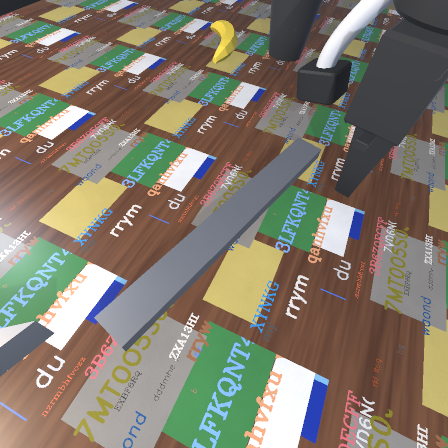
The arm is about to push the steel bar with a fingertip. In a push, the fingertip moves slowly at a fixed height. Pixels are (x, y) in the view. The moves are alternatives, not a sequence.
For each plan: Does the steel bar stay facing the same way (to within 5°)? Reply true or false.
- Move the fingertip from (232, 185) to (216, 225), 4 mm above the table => true
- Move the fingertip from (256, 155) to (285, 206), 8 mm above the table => false
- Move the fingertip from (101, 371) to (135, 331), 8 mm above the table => true
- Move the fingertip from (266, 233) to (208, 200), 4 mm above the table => false
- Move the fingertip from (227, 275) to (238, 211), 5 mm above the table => true
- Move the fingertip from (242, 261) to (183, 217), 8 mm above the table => false
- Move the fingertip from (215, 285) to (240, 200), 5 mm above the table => true
